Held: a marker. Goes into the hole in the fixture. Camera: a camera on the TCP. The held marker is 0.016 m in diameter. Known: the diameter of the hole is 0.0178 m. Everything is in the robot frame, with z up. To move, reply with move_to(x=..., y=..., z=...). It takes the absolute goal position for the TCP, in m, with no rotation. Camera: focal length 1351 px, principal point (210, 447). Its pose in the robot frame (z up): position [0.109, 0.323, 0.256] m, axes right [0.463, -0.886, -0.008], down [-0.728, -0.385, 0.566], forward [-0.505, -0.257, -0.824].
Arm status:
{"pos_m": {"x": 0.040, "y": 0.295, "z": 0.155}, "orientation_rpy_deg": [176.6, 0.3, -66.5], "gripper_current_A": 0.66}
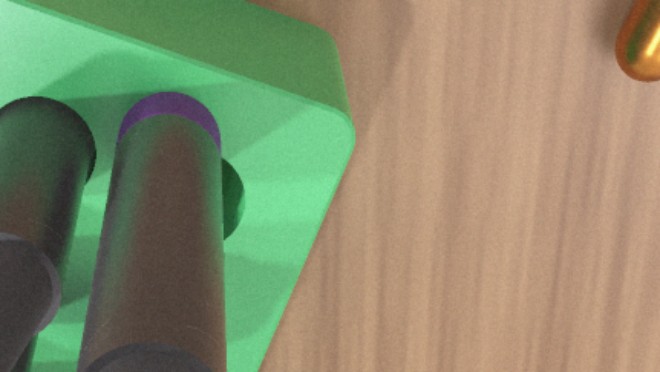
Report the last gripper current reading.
0.66 A
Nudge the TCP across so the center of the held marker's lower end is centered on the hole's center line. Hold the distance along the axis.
move_to(x=0.032, y=0.288, z=0.155)
